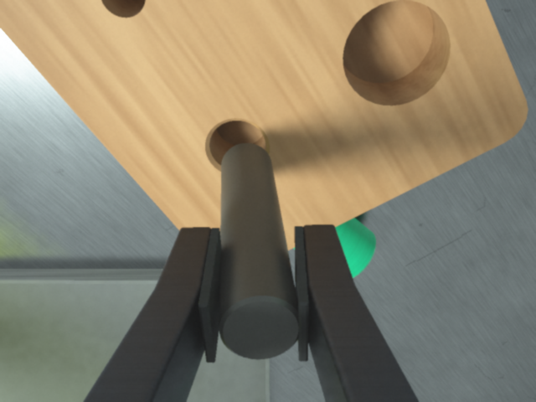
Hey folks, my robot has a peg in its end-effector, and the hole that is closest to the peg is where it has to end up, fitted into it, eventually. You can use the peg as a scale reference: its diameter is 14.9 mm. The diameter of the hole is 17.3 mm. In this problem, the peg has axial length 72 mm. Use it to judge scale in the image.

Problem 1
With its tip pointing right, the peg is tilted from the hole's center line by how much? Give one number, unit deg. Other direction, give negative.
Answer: -4
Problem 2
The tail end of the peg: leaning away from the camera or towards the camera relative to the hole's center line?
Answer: towards
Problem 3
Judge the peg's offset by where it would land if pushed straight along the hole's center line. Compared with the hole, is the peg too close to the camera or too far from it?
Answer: Too far
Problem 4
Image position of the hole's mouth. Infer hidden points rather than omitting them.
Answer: [237, 148]
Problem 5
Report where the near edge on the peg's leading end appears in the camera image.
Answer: [248, 144]
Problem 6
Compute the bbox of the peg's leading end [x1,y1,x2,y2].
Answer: [223, 144, 269, 186]
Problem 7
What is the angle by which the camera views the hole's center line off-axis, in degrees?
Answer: 27°
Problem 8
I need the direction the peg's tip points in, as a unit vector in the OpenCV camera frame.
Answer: [-0.07, -0.47, 0.88]
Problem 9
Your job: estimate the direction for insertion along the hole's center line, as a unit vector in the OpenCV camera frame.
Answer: [0.01, -0.53, 0.85]
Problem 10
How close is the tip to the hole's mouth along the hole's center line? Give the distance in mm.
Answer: 7.4 mm
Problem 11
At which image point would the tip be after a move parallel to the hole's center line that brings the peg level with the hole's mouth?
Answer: [247, 154]
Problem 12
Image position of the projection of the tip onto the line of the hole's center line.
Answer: [235, 159]
